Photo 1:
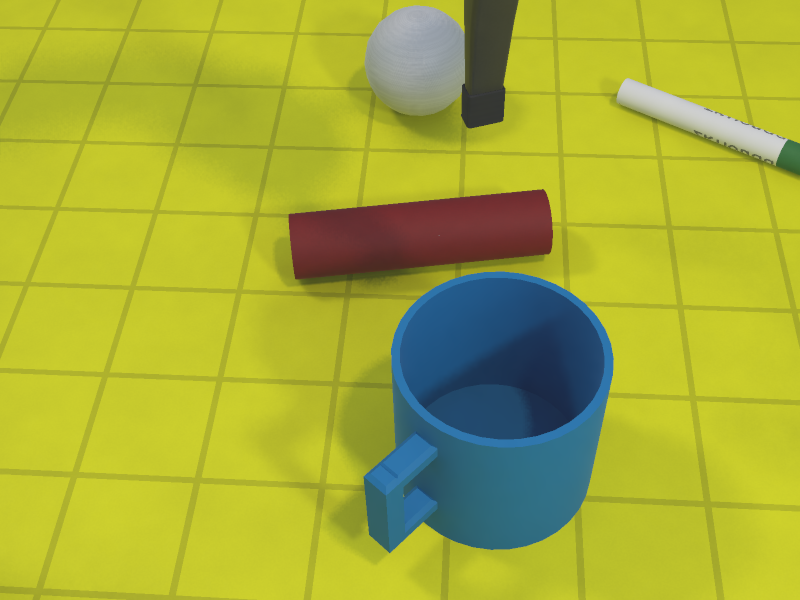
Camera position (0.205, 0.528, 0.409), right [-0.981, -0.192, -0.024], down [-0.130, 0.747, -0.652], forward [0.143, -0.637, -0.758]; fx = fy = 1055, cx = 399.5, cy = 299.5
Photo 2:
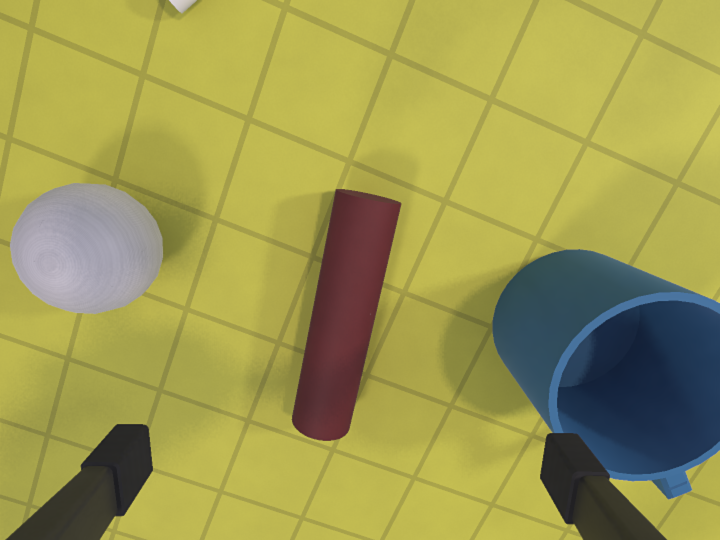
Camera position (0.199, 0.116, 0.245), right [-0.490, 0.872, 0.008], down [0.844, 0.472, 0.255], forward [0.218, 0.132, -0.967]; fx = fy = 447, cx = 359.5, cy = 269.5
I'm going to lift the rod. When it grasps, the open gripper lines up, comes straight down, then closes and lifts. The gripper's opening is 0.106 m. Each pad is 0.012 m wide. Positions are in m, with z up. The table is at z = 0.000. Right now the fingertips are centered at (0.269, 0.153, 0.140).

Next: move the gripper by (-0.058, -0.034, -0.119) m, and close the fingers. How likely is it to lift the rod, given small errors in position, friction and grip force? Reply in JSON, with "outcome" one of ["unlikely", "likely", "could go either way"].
{"outcome": "unlikely"}

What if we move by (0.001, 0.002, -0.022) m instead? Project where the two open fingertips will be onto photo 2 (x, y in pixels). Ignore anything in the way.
(184, 409) and (516, 416)

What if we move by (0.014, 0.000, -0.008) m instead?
(145, 467) and (503, 474)

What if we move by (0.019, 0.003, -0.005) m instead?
(142, 492) and (506, 499)

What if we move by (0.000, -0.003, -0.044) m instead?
(197, 366) and (486, 373)

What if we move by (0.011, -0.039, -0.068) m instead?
(126, 322) and (383, 328)

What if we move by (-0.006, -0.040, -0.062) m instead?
(132, 292) and (404, 299)

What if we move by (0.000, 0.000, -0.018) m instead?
(177, 411) and (519, 418)
